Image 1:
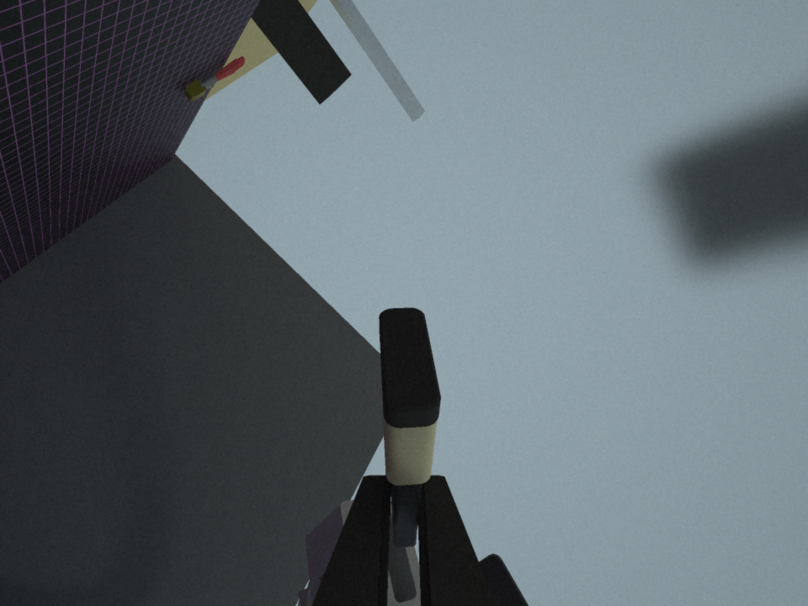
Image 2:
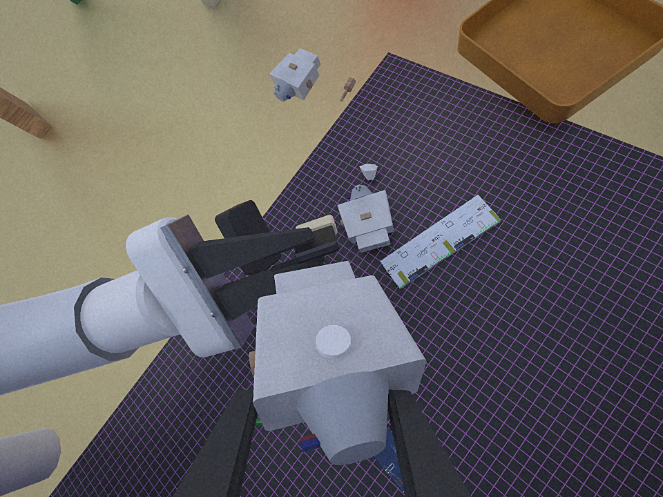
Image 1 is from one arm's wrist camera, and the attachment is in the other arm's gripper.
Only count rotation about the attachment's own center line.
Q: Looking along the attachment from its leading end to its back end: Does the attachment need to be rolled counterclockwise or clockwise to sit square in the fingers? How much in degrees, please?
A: 3 deg counterclockwise
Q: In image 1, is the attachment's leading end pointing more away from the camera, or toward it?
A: Toward
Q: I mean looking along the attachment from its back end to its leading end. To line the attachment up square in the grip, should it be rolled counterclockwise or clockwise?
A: Clockwise
